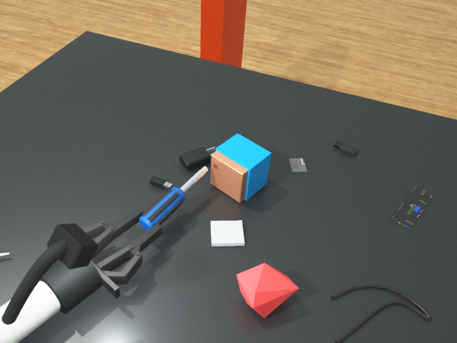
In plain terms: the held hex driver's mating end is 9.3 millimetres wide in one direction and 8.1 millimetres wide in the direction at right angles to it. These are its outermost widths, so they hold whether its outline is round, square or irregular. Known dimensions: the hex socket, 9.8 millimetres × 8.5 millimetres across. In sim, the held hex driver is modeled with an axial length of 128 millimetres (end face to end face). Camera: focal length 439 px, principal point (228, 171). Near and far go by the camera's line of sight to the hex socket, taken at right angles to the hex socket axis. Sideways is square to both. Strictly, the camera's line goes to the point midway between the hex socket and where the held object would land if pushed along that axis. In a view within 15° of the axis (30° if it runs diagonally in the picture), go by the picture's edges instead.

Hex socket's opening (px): (216, 167)
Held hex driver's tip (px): (206, 168)
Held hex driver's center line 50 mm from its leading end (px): (183, 189)
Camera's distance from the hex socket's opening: 63.9 cm
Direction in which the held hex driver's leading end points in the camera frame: [0.59, -0.59, 0.55]
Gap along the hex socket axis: 10.4 mm
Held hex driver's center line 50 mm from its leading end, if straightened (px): (181, 185)
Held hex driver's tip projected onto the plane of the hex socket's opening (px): (210, 164)
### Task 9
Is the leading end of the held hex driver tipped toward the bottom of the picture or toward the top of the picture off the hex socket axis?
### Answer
Up
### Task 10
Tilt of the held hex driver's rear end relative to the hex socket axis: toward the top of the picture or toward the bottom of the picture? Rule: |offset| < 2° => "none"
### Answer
Down
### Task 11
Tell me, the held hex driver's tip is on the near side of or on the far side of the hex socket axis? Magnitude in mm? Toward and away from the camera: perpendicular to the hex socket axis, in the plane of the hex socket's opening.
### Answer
Unclear from this view: somewhere between 2.0 mm to the far side and 14.0 mm to the far side. I'd look again from closer, or from another side.
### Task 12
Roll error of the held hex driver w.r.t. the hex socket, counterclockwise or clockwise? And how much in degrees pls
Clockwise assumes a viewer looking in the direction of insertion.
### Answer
Can't tell exactly from this view: probably between 40° clockwise and 25° counterclockwise. A closer look or another angle would help.
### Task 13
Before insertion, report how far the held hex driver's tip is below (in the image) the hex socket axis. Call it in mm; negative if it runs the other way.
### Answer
-7.0
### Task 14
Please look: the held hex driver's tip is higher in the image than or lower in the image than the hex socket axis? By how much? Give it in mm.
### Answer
Higher, 7.0 mm
